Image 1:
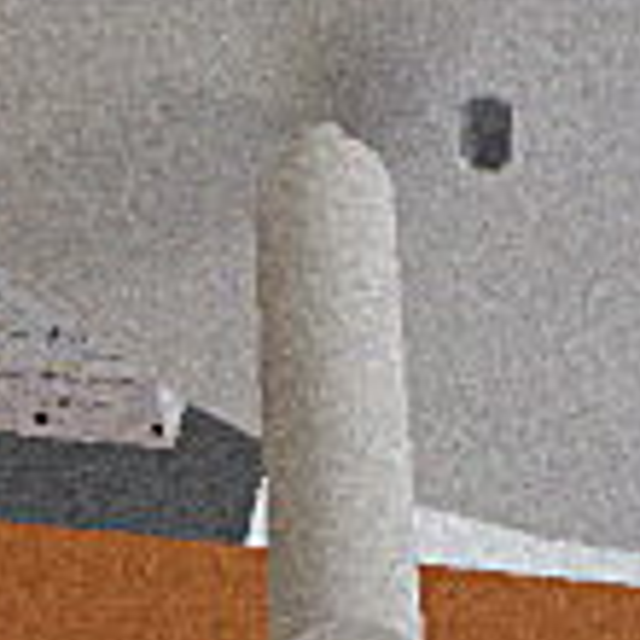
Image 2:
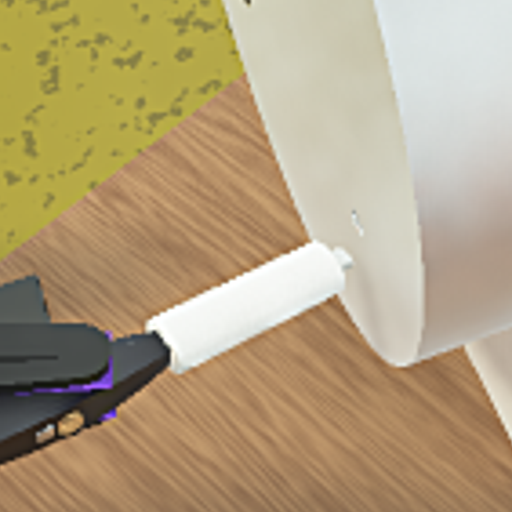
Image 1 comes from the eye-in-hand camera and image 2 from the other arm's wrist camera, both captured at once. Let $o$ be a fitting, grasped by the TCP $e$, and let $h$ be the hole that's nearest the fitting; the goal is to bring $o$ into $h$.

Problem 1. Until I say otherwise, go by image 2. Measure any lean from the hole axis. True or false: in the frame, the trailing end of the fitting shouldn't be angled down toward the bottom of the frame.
True
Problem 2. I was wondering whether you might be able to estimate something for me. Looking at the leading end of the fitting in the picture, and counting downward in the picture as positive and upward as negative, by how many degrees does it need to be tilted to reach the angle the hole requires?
+6°
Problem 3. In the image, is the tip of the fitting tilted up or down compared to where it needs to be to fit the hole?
up
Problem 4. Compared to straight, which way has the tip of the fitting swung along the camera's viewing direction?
Away from the camera
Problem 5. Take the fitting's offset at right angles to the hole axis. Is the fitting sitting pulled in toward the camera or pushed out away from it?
Pushed out away from the camera, 8 mm.
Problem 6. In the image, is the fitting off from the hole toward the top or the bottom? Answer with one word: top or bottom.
bottom
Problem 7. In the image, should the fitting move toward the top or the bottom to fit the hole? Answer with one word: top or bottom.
top
